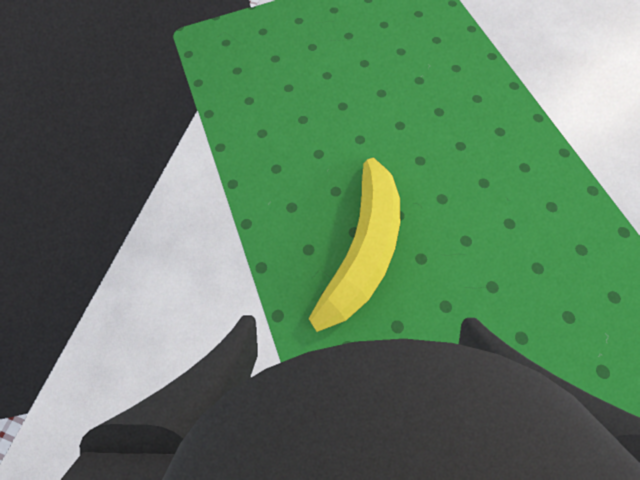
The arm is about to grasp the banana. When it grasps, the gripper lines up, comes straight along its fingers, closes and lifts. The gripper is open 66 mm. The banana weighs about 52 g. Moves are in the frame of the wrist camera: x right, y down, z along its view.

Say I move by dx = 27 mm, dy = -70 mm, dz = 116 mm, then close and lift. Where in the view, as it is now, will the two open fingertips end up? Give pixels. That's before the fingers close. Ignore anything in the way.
(328, 184) and (425, 184)

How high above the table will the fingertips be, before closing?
28 mm

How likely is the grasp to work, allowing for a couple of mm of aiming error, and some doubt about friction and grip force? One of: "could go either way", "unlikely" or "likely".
unlikely

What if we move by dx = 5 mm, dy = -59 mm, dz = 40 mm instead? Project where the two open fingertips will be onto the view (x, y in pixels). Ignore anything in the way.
(286, 179) and (432, 179)
